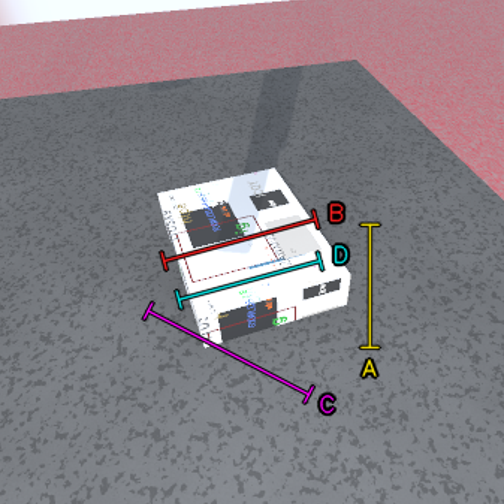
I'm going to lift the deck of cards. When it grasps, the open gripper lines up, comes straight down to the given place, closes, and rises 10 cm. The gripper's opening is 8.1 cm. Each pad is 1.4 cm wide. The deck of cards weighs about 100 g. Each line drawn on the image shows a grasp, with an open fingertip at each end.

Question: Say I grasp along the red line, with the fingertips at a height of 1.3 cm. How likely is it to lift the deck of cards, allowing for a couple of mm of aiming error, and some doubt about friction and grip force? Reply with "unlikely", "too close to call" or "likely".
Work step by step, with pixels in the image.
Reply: Open fingertips: [164, 261] and [315, 219]
Way in: clear.
The fingers overlap it by 0.6 cm from their tips.
Width at the pads: 6.8 cm
Once gripped, the pads press on it head-on.
Weight: about 100 g
Center of mass: [244, 244], 0.1 cm horizontally from the middle of where it's gripped
The pads can hold that.
Answer: likely
